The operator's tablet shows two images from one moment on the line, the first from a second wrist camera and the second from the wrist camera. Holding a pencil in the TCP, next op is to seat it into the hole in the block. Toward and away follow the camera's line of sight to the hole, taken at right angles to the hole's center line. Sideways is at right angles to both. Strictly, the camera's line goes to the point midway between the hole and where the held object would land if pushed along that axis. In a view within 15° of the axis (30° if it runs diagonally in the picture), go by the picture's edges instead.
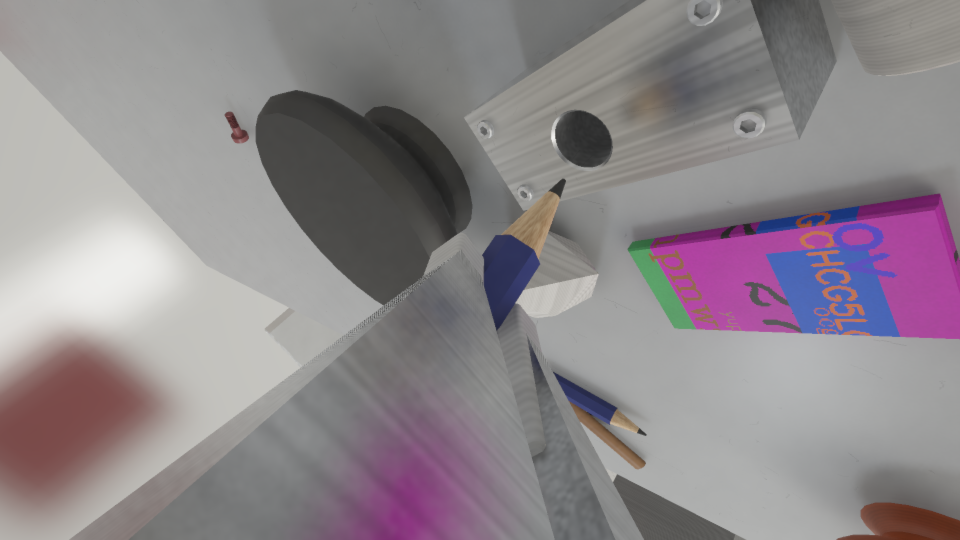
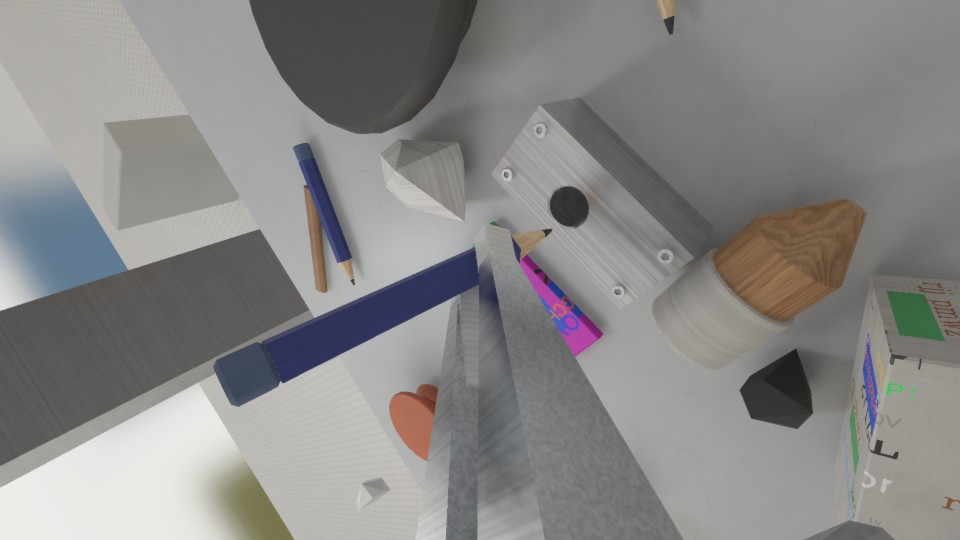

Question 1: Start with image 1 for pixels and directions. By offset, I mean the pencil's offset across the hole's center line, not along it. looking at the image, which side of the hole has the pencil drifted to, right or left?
right

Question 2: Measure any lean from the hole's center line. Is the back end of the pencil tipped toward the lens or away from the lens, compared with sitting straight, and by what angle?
Away from the lens, 13°

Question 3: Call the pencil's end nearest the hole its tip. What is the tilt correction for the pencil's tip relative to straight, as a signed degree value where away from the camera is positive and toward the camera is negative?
+13°

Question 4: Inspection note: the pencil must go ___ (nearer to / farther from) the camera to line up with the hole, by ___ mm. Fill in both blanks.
Farther from, 2 mm
